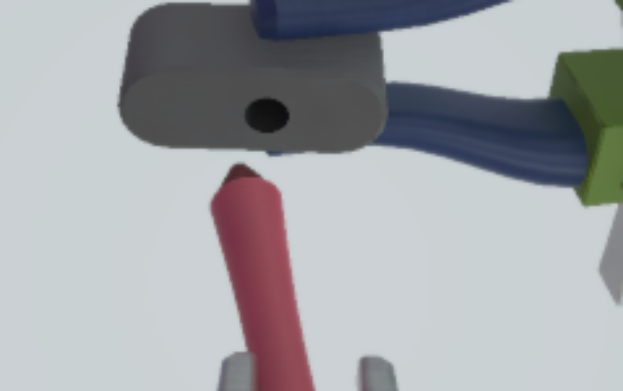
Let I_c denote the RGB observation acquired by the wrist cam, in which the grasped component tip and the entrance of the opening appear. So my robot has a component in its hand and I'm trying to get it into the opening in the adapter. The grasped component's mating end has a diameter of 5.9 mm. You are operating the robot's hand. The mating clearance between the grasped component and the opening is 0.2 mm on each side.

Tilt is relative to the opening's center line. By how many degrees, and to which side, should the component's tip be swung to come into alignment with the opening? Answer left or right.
10 degrees, right

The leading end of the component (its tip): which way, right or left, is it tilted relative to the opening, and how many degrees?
Left, 10°

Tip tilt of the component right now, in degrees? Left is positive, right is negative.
+10°

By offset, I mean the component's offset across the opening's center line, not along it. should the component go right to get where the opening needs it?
yes

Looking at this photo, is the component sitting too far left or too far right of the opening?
It's sitting too far left.

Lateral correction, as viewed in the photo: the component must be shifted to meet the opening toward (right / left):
Right
